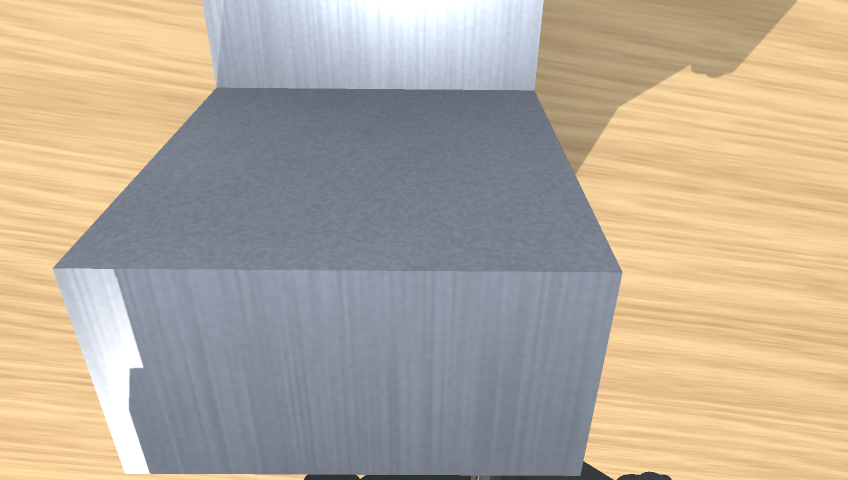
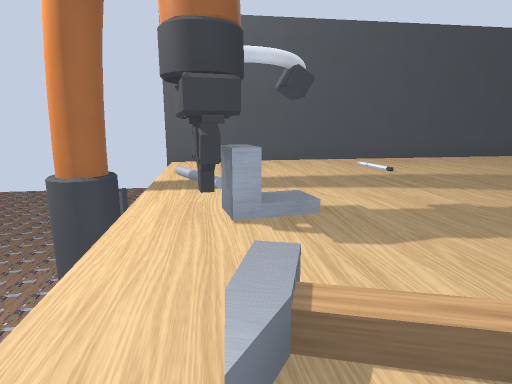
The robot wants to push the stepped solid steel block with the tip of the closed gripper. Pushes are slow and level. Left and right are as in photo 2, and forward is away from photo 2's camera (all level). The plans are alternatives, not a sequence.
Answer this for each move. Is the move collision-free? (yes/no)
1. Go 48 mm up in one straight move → yes
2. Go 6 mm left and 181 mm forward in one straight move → no
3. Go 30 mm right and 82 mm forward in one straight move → no
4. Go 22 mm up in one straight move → yes
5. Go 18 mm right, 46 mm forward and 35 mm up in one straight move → no
